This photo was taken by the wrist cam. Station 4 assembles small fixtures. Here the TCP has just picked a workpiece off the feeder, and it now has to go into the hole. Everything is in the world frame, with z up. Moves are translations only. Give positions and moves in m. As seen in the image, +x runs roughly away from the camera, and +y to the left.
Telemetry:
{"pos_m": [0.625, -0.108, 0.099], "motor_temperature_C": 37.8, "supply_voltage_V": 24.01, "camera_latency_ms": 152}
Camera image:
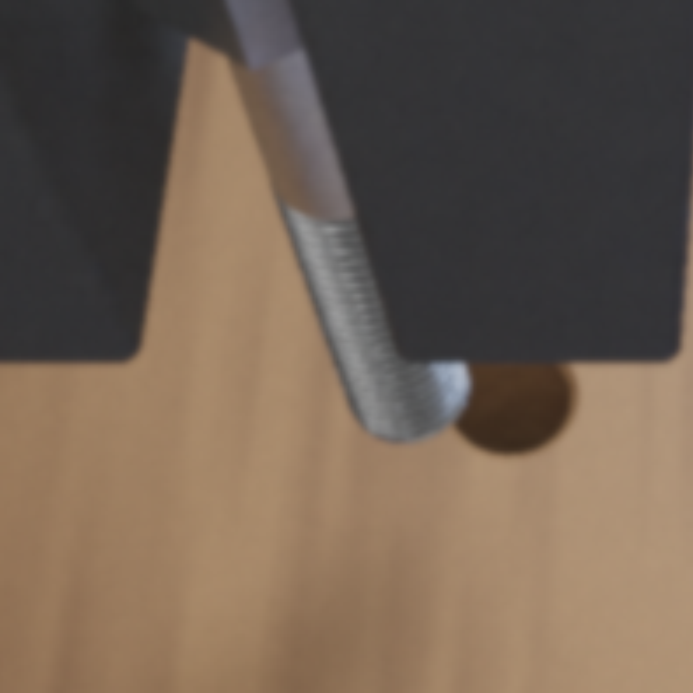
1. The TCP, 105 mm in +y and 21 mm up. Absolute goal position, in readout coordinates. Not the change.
[0.625, -0.003, 0.120]
